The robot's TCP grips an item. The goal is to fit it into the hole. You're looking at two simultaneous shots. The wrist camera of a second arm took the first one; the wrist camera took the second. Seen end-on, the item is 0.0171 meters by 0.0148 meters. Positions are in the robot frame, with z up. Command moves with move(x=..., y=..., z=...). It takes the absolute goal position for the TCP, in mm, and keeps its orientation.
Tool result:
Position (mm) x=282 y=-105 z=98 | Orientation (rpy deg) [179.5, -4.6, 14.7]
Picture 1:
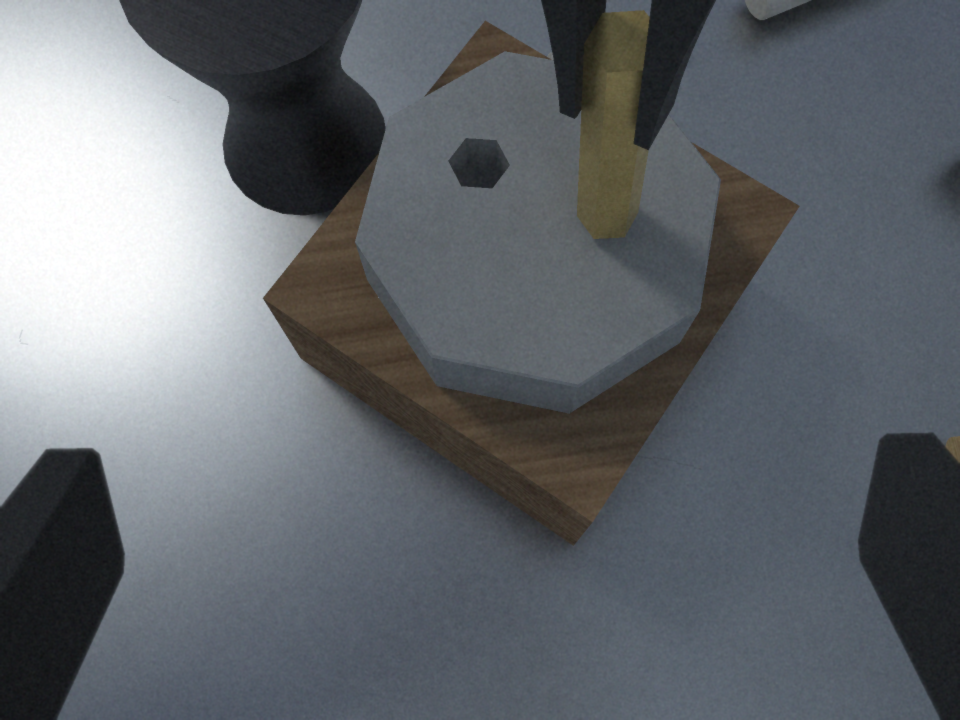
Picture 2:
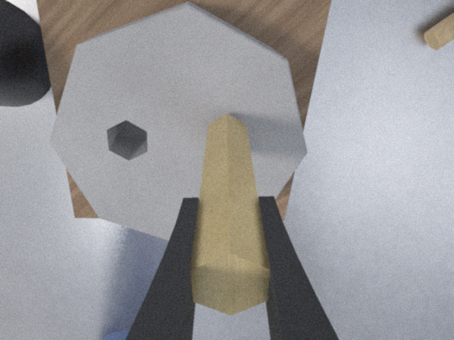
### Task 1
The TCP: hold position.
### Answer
move(x=282, y=-105, z=98)

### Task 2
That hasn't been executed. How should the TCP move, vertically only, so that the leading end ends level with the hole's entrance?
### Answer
move(x=282, y=-105, z=95)
